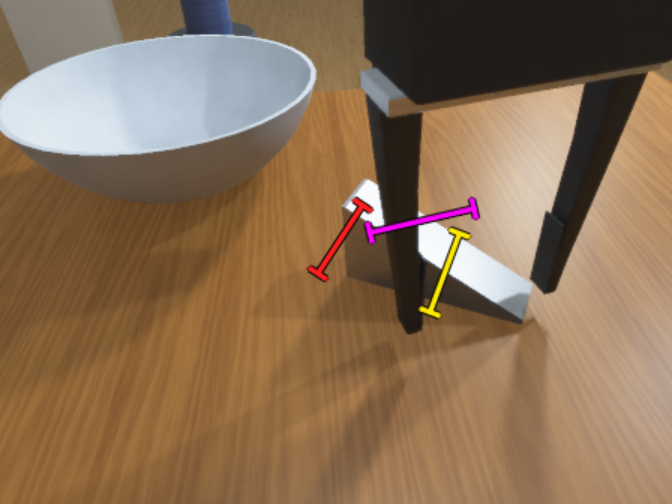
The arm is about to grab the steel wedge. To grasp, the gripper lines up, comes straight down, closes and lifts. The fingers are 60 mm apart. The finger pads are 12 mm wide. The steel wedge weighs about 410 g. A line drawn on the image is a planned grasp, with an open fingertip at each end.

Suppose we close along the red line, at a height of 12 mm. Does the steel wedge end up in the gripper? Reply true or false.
false
